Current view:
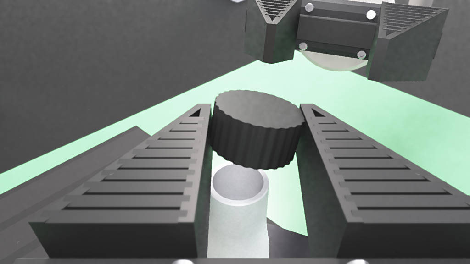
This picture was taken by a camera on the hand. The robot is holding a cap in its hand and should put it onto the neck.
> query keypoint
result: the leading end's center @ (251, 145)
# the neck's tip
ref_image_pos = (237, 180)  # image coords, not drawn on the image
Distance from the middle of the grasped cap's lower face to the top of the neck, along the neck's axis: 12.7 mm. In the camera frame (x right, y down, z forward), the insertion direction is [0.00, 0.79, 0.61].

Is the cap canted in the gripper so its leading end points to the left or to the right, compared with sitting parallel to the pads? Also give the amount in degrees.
10.2° left

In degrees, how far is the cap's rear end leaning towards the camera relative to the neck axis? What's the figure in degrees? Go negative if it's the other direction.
-10.9

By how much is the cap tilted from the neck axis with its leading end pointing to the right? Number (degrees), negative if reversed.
-9.8

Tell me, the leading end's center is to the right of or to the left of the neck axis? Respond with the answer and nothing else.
Right

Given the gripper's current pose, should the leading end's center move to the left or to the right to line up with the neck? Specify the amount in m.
0.0043 m left

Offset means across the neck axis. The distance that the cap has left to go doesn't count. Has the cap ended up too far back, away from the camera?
Yes

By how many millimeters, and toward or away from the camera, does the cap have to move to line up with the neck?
4.3 mm toward the camera.
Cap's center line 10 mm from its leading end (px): (257, 119)
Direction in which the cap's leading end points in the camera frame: [-0.18, 0.88, 0.44]
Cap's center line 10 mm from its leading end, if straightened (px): (252, 121)
